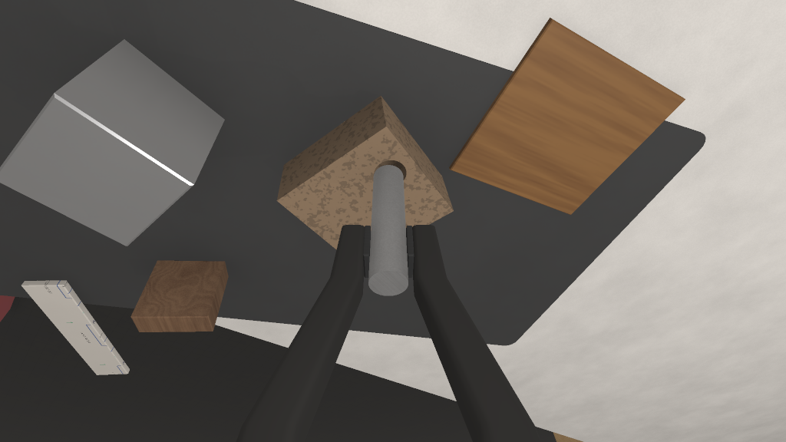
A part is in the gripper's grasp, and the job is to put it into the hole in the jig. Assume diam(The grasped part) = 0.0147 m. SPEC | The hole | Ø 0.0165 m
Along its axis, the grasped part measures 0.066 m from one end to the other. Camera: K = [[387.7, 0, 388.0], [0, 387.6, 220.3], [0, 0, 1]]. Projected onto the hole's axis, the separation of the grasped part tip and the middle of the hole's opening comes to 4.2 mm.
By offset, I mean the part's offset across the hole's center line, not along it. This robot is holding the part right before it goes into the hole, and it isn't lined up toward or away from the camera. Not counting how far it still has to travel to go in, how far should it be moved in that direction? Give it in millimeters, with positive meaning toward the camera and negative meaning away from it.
-1.2 mm

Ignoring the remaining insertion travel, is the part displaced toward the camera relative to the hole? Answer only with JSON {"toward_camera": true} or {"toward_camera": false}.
{"toward_camera": true}

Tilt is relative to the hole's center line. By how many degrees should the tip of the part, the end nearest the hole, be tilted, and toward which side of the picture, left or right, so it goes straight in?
5° to the left

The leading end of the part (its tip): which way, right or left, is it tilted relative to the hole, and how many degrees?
Right, 5°
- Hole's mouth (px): [390, 174]
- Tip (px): [388, 177]
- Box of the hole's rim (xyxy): [373, 160, 406, 187]
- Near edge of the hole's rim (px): [388, 160]
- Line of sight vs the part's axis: 36°
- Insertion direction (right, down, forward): [-0.09, -0.67, 0.74]
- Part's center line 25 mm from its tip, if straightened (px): [393, 210]
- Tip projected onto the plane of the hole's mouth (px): [387, 172]
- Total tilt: 5°
